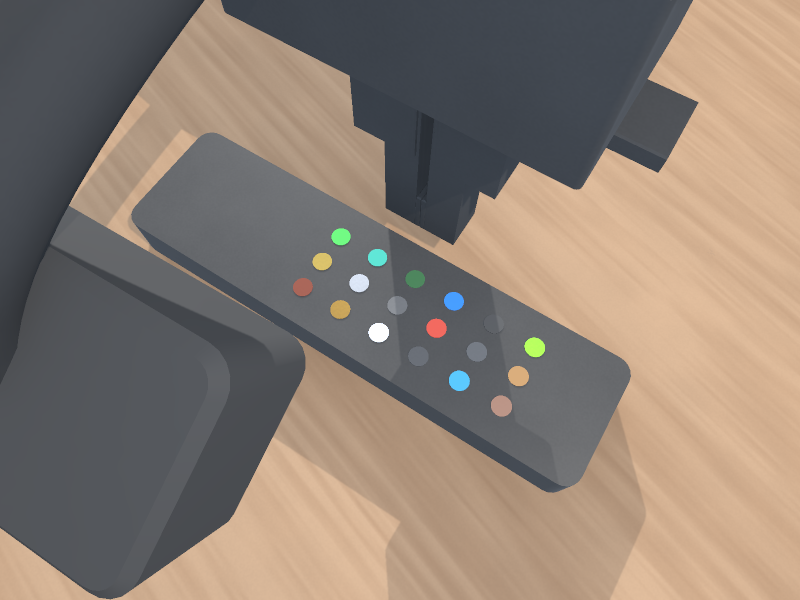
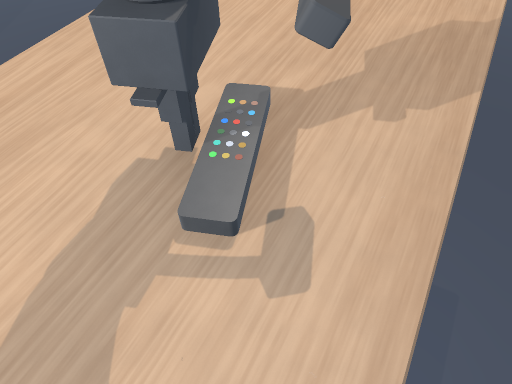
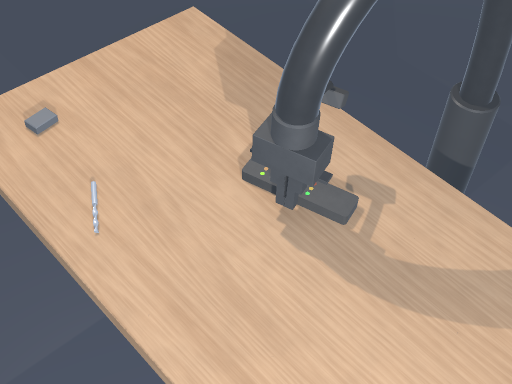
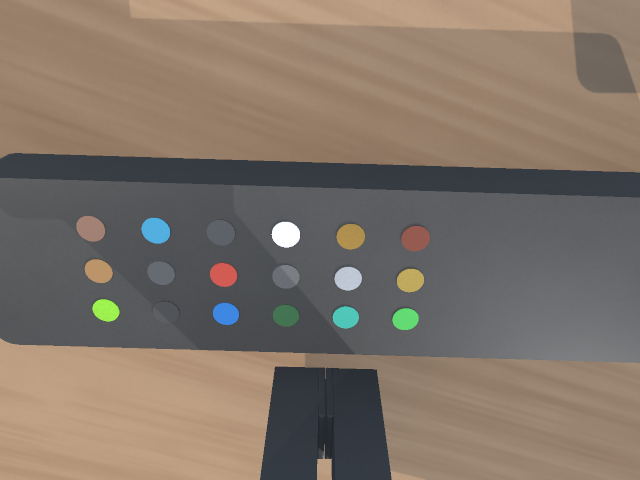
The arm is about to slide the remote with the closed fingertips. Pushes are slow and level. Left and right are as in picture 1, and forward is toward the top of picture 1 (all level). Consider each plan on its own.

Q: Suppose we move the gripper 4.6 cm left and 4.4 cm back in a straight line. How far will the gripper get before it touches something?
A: About 1.0 cm

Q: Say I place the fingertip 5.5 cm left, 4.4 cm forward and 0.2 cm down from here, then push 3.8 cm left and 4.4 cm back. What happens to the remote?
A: It slides, and turns counterclockwise by about 20° (seen from above).

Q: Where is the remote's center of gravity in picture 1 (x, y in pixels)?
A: (369, 299)

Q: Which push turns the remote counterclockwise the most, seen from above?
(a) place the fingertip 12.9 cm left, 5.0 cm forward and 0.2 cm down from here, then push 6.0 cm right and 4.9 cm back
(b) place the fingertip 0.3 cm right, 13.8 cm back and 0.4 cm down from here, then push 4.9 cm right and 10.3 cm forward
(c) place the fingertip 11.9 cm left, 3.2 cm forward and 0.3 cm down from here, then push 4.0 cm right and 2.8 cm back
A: (b)

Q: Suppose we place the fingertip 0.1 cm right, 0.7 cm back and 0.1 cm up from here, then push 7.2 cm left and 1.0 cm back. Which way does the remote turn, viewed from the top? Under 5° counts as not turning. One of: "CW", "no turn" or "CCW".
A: CCW

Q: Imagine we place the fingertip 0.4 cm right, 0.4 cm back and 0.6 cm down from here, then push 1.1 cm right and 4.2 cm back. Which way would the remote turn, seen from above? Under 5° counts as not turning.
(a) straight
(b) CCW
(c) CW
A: c

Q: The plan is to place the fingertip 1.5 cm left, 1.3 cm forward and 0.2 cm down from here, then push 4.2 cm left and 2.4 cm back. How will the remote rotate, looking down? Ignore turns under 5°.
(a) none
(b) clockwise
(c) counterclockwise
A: c

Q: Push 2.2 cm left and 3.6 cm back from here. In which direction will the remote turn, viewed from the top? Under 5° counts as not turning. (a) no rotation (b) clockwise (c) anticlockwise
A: a

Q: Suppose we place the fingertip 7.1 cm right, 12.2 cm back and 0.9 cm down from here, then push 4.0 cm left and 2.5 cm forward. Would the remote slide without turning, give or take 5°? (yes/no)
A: yes
